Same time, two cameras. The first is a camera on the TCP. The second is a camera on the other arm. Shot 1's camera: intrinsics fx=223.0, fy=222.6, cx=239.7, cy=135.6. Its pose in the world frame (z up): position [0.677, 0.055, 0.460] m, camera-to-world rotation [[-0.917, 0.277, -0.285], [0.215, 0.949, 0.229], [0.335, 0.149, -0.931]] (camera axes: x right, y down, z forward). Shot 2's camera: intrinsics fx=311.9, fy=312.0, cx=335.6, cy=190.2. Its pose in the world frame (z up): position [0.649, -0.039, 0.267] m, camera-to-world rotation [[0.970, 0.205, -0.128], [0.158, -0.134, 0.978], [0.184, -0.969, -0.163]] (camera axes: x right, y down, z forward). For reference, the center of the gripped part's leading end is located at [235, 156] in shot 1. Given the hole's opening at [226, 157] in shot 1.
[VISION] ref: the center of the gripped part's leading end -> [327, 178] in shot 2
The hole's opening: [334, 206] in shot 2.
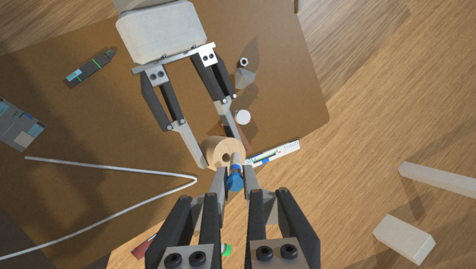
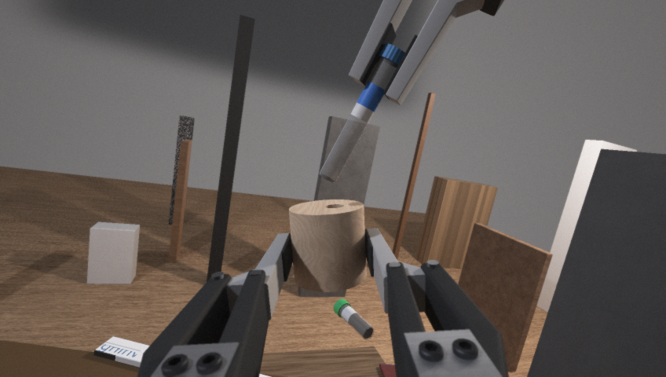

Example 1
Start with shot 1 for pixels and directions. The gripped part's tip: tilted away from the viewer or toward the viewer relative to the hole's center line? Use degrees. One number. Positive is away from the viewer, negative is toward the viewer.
+28
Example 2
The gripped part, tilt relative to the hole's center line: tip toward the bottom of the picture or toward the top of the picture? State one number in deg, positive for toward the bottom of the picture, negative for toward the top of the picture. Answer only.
-15
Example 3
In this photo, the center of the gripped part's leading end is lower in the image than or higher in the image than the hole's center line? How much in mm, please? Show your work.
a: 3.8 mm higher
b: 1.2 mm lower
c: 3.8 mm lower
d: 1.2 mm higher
Tip at [235, 156], hole at [226, 157]
Gap along the axis ≈ 16.2 mm
Pushed straight in, it lands at [227, 154]
Its miss has a component of 3.5 px toward the top of the picture
Scale that way ≈ 0.91 px/mm
Offset = 3.5 / 0.91 = 3.8 mm
Answer: a
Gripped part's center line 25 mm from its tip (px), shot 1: [235, 163]
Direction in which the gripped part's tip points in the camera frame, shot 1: [-0.02, -0.18, 0.98]
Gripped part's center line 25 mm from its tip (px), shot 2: [349, 137]
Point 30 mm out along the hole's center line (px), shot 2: [331, 152]
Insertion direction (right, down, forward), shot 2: [0.05, 0.99, 0.15]
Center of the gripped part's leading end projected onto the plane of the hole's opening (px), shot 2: [328, 207]
